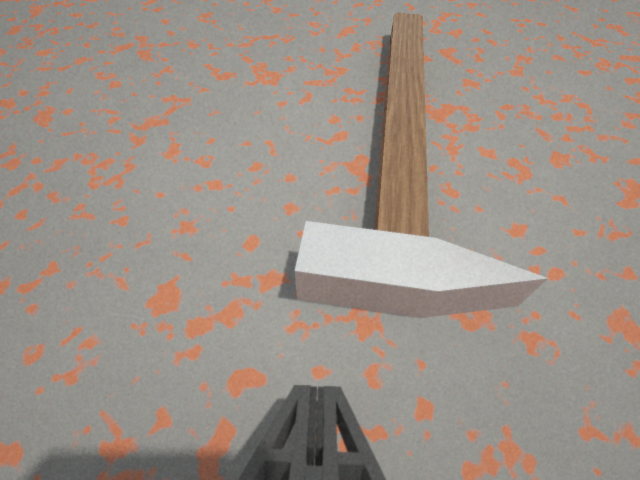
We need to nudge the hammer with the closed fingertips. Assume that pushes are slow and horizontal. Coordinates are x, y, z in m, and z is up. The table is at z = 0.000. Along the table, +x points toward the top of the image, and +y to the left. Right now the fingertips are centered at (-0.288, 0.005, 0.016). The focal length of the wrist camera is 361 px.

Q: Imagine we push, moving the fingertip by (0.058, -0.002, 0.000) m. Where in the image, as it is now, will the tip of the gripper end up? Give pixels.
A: (324, 231)

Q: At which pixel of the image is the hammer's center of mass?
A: (393, 242)

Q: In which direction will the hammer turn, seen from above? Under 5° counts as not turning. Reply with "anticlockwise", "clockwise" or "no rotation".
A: clockwise
